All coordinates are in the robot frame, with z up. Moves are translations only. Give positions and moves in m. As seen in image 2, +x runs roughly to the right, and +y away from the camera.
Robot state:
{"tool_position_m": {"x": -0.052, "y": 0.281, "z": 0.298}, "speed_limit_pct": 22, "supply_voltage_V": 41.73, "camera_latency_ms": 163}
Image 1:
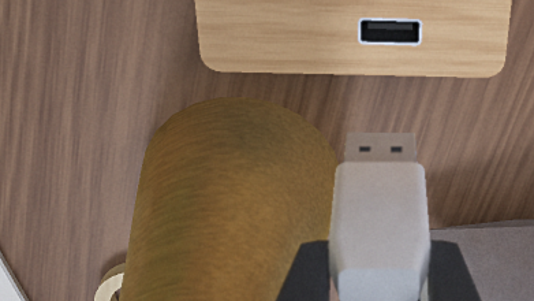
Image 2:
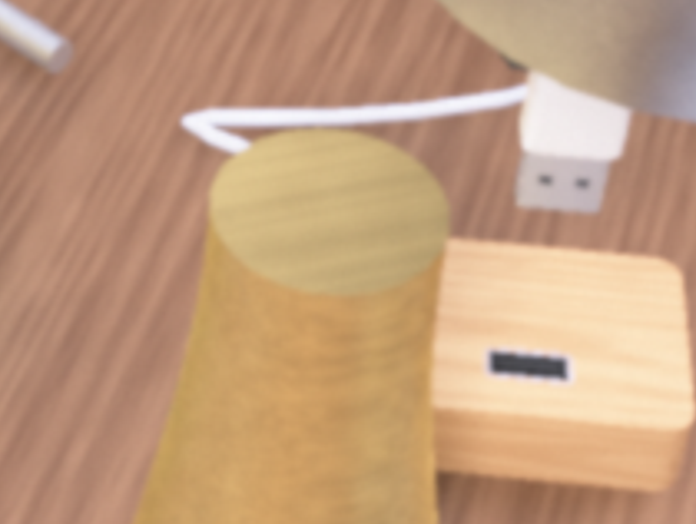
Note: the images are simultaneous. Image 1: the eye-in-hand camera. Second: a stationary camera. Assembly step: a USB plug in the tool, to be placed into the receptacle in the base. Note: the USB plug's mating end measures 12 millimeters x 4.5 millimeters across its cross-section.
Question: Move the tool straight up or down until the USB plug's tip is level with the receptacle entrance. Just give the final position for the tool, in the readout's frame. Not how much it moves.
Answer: {"x": -0.052, "y": 0.281, "z": 0.259}
